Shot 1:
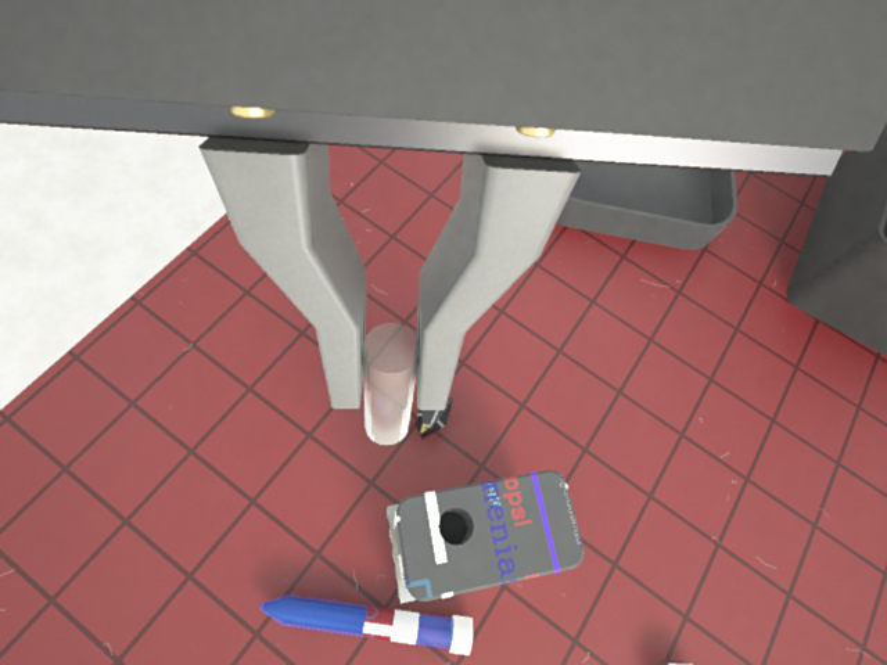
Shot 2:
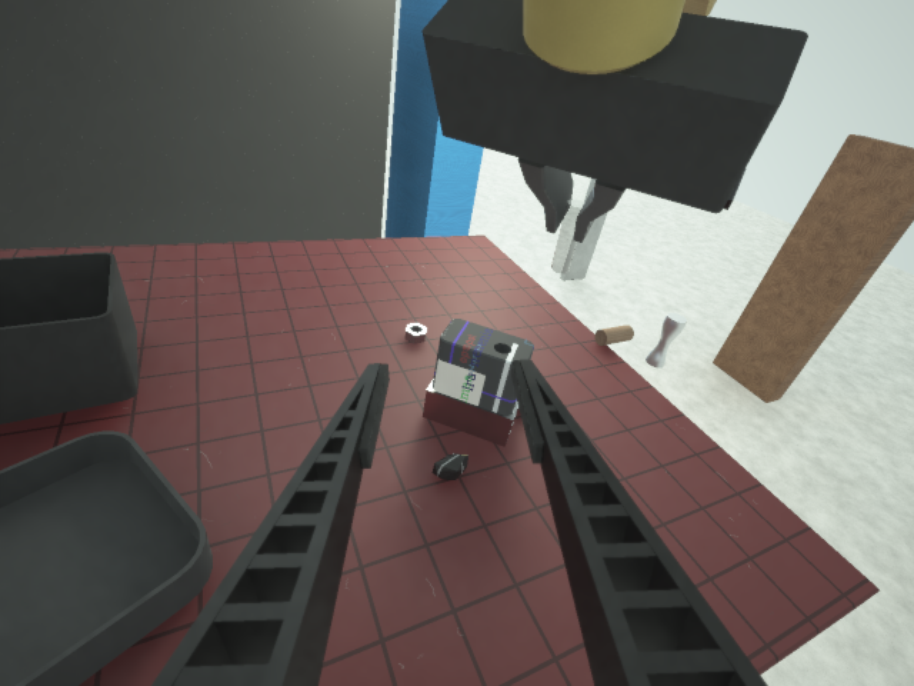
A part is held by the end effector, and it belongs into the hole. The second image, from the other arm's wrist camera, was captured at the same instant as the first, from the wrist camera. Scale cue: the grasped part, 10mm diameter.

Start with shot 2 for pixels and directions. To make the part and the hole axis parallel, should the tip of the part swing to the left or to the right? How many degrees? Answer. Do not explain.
Left, 2.3 degrees

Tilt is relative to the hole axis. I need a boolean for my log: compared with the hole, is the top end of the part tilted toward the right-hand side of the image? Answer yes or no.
no
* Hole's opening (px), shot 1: [456, 526]

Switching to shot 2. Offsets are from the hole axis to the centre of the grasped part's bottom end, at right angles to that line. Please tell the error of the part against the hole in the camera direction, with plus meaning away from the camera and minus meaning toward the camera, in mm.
-23.5 mm

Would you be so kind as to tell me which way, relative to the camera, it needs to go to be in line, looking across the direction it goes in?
Away from the camera

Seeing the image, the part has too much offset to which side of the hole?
The right
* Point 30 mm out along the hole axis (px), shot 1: [467, 520]
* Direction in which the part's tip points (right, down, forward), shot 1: [-0.12, 0.51, 0.85]
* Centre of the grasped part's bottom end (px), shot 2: [559, 269]
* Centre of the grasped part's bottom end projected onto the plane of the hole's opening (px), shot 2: [526, 376]
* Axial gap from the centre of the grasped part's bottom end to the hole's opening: 77.6 mm
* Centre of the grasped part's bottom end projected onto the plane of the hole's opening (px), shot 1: [385, 474]
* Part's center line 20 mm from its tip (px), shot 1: [388, 391]
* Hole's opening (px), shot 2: [502, 348]
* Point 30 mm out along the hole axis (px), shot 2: [512, 312]
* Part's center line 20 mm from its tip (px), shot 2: [568, 236]

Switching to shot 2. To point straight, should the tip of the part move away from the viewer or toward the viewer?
toward
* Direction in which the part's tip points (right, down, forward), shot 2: [-0.08, 0.75, 0.65]
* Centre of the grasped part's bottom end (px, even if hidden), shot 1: [386, 425]
